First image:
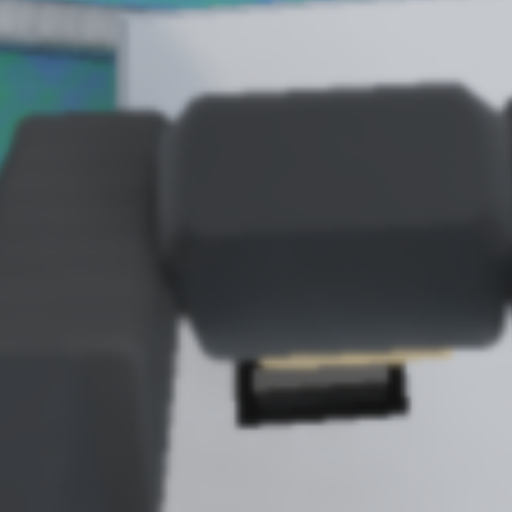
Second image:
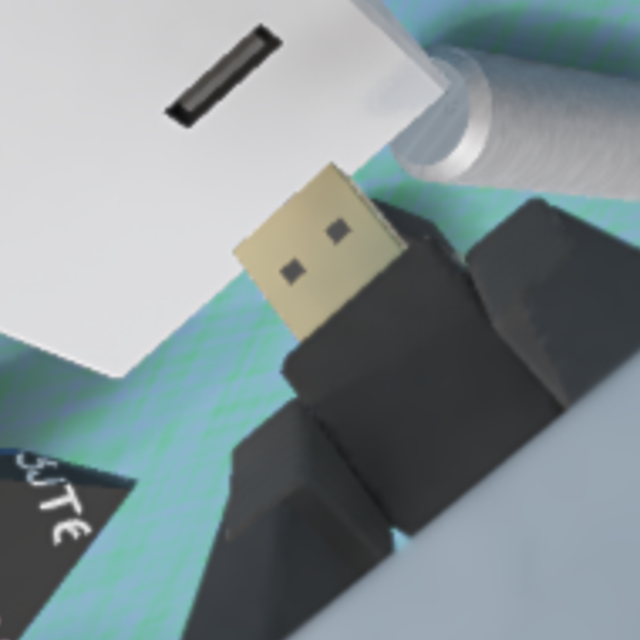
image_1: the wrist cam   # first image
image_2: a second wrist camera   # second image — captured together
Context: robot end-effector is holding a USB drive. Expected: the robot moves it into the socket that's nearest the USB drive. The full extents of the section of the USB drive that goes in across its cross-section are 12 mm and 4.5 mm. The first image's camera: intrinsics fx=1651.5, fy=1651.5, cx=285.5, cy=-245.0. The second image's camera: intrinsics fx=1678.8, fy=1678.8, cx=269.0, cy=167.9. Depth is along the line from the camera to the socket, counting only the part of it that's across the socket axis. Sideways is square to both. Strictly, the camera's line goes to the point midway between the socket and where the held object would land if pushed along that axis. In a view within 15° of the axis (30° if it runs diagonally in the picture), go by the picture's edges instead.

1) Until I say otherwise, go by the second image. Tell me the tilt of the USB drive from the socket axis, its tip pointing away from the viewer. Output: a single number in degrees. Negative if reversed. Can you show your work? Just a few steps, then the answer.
If it were straight, the USB drive would be seen about 59° from end-on
It's seen about 62° from end-on
Its rear end leans 62 - 59 = 3° away from the viewer, so its tip points toward the viewer
Answer: -3
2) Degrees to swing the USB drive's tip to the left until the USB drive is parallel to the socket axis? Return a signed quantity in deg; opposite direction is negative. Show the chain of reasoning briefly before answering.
Tip at (290, 212)
20 mm back along its center line: (420, 379)
If it were straight, that would be at (411, 381)
The difference has a component of 9.1 px to the right
At about 12.11 px/mm, that's 9.1 / 12.11 = 0.8 mm
Its rear end leans asin(0.8 / 20) = 2° that way, so its tip points to the left
Answer: -2
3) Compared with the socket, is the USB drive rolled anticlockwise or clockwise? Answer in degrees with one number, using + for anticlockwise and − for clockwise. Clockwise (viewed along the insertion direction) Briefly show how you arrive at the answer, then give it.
Across its tip, its midline runs from (240, 257) to (340, 167)
Matched to the socket, that would run from (241, 257) to (339, 166)
So it's rolled about 2° clockwise
Answer: -2
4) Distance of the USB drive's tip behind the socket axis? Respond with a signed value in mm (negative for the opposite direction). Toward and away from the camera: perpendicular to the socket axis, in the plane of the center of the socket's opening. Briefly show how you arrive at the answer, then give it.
Tip at (290, 212), socket at (223, 77)
Gap along the axis ≈ 14.9 mm
Pushed straight in, it lands at (210, 101)
Its miss has a component of 11.9 px away from the viewer
Scale that way ≈ 6.32 px/mm
Offset = 11.9 / 6.32 = 1.9 mm
Answer: 1.9
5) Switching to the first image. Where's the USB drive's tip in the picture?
(355, 327)
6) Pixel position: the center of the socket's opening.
(320, 386)
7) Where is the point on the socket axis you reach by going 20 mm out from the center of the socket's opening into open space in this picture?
(314, 341)
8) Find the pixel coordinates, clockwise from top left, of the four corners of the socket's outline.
(232, 356), (404, 344), (411, 416), (235, 429)
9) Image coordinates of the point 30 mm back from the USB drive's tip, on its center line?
(335, 188)
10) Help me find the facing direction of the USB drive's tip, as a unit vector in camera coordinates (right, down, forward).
[0.07, 0.52, 0.85]
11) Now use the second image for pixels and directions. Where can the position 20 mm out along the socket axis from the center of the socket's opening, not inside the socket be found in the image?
(334, 228)
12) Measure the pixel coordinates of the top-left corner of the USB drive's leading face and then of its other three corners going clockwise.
(229, 250), (330, 159), (349, 175), (251, 263)
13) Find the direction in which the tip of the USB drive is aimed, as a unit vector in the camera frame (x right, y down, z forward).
[-0.54, -0.68, 0.50]
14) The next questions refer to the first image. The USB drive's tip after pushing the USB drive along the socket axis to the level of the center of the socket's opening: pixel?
(355, 362)
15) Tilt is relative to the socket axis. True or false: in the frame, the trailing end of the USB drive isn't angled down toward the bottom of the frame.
True
